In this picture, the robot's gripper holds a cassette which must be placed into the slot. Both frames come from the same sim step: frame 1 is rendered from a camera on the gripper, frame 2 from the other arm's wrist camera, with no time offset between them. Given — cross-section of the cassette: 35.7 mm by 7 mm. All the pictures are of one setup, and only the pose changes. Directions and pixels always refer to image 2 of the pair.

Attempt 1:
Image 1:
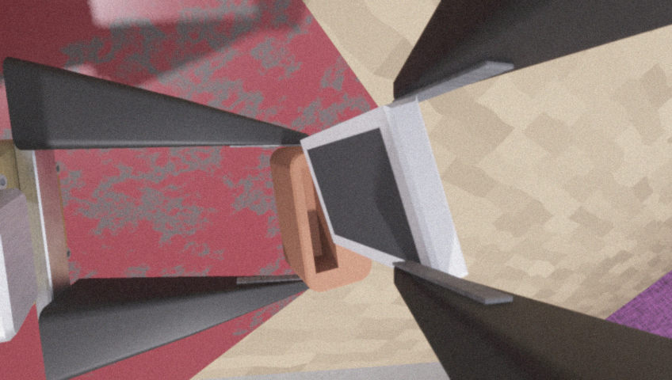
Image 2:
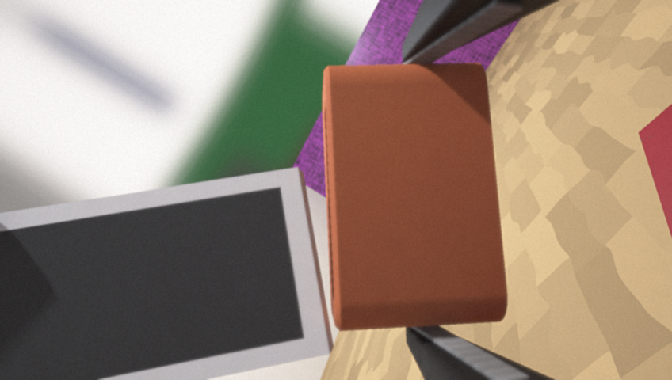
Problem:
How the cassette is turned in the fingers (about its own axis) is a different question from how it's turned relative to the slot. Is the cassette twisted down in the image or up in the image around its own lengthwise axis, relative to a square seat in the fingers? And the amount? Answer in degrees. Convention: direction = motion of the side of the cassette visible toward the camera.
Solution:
up, 19 deg

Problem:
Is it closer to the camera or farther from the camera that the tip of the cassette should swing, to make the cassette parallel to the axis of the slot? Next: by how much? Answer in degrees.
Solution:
closer, 3 deg

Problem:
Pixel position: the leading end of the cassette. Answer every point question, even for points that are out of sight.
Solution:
[317, 256]

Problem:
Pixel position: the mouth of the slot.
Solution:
[329, 200]

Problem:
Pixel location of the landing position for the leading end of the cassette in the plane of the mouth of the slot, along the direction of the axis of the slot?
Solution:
[330, 255]

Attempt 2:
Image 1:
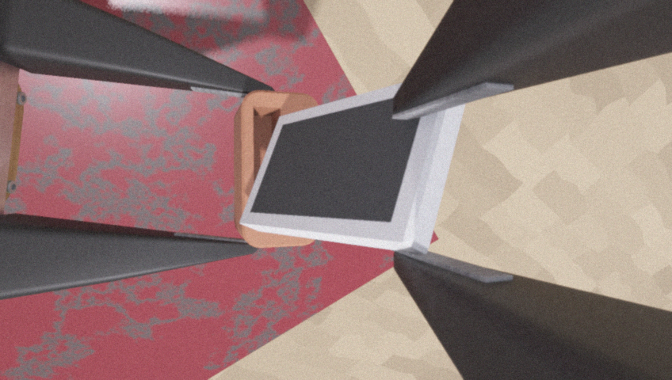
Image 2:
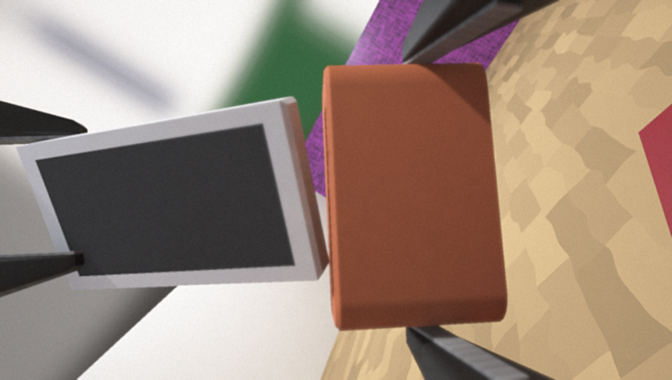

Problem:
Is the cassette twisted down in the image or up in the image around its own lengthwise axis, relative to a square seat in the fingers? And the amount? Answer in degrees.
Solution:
down, 24 deg

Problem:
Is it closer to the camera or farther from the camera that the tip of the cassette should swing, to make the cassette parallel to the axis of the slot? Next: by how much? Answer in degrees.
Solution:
farther, 20 deg

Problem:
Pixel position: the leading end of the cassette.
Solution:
[310, 189]

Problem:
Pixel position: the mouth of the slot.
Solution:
[329, 200]

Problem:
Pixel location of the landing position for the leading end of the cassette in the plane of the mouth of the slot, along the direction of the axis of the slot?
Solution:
[328, 189]

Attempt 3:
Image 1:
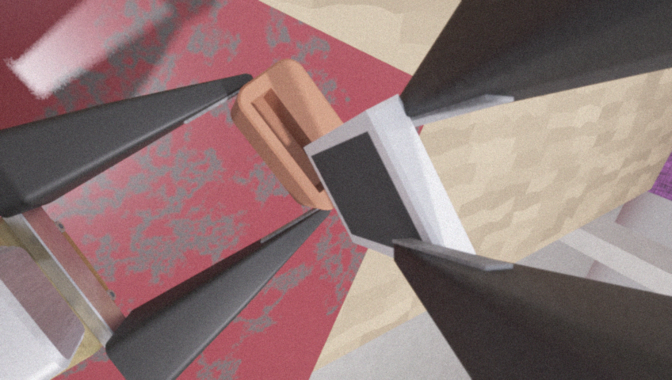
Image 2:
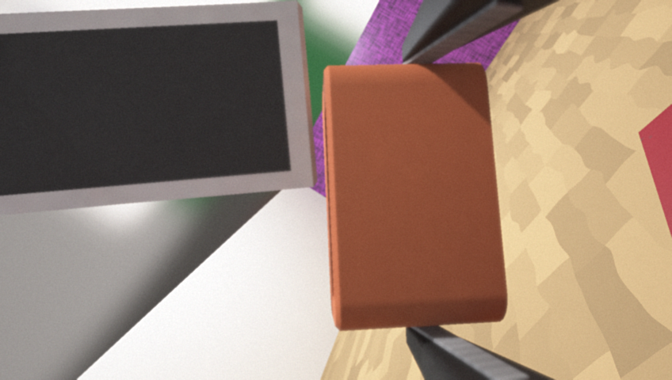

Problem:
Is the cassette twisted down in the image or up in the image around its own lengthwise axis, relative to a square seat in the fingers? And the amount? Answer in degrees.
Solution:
up, 28 deg

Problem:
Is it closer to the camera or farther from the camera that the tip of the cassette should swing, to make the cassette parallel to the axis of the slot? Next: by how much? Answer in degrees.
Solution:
closer, 3 deg

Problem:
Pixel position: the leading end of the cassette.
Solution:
[309, 97]

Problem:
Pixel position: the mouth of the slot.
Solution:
[329, 200]

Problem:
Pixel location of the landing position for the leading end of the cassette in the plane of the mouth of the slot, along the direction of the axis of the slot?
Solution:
[324, 97]

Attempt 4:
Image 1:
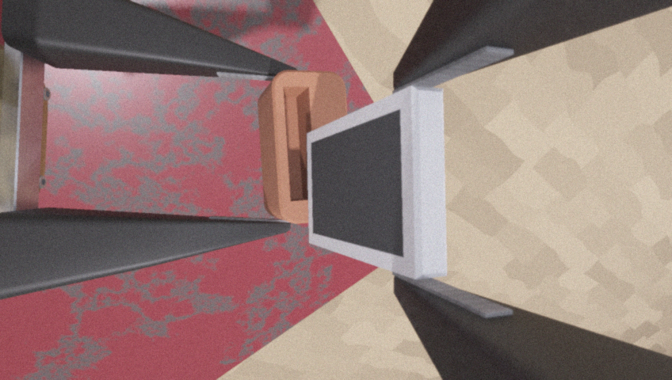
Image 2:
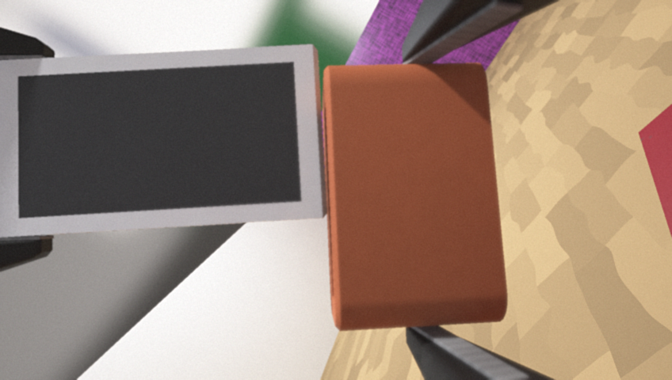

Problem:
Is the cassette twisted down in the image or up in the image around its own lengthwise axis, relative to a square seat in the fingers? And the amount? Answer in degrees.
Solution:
0 deg

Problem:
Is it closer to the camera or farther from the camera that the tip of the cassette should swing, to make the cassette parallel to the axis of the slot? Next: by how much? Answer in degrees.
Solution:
farther, 2 deg

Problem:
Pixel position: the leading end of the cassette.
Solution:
[322, 133]

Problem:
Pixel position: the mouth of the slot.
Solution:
[329, 200]

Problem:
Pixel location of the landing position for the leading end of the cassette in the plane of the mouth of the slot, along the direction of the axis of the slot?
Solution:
[325, 132]

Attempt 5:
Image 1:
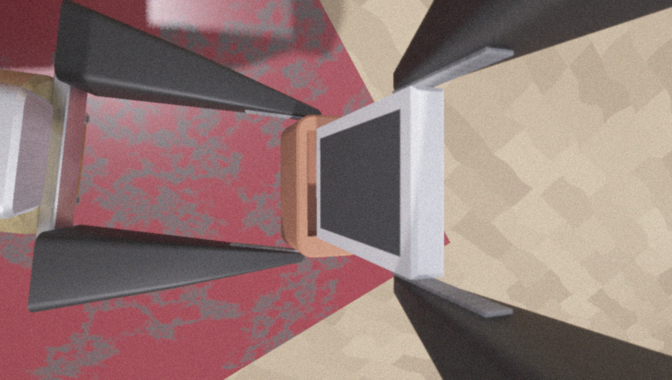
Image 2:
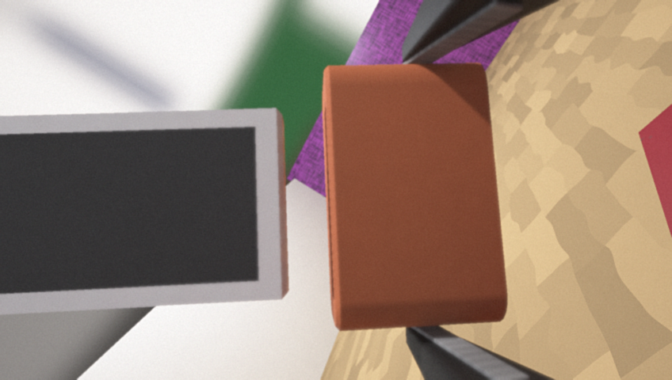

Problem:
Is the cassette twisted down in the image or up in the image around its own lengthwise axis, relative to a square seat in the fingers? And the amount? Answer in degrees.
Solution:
0 deg

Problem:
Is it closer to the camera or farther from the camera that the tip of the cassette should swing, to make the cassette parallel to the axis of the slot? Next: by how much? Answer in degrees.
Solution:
0 deg

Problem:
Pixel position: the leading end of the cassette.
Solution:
[285, 202]

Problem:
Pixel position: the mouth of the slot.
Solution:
[329, 200]

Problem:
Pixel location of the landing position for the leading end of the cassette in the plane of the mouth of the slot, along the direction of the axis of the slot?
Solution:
[329, 200]

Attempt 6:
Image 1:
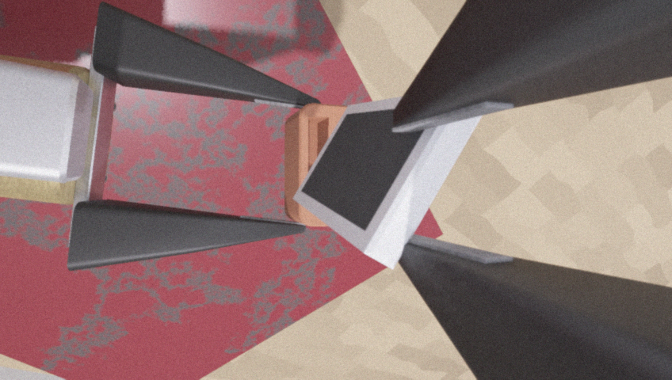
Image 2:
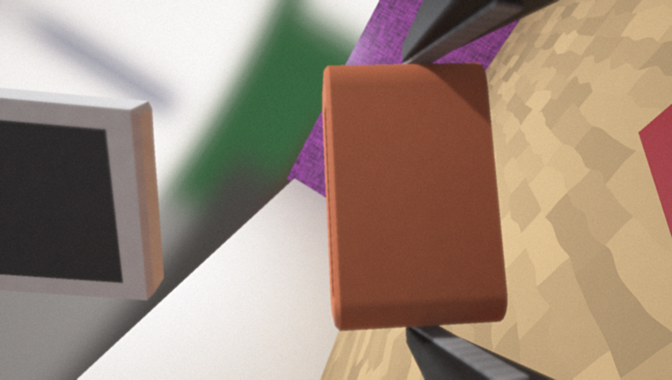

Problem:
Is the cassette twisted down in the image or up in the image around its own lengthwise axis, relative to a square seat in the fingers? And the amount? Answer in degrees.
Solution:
down, 30 deg

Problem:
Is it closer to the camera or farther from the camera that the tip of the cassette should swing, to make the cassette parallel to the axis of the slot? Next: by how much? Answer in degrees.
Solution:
0 deg

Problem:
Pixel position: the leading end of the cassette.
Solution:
[153, 205]

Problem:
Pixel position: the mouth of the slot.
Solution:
[329, 200]

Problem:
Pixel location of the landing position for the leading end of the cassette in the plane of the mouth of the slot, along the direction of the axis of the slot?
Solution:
[330, 198]
